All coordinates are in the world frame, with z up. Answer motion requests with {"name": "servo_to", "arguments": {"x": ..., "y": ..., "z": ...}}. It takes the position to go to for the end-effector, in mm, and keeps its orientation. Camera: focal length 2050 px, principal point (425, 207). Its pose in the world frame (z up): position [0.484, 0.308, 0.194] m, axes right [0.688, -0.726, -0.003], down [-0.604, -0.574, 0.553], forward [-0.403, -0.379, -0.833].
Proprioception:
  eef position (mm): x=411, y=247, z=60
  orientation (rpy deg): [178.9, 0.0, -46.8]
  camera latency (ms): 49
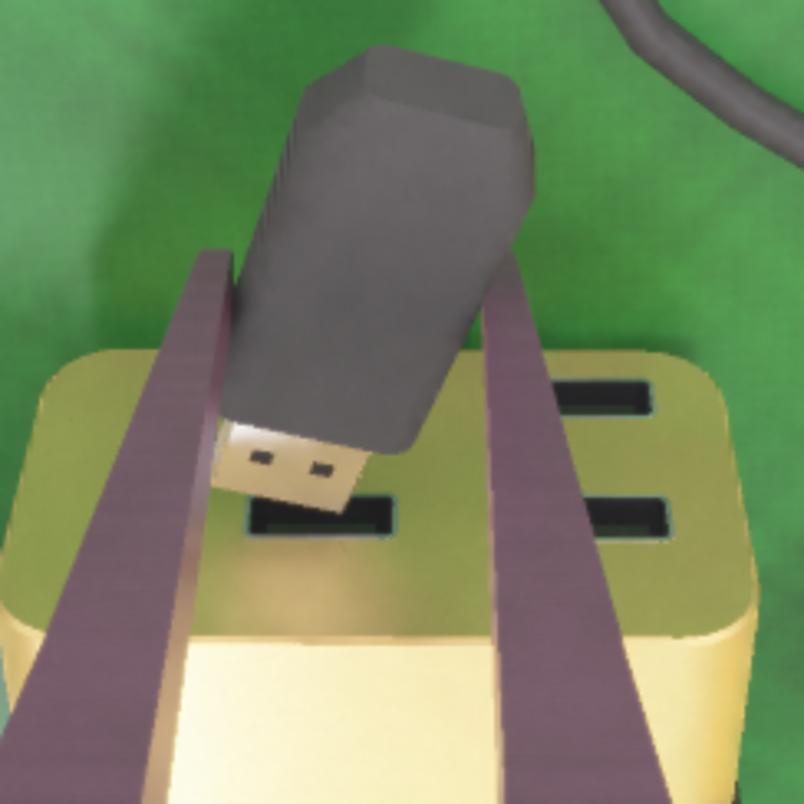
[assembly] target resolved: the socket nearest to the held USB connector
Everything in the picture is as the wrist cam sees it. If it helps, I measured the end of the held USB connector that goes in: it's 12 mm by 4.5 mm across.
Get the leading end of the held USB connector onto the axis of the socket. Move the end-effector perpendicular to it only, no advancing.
{"name": "servo_to", "arguments": {"x": 414, "y": 244, "z": 60}}
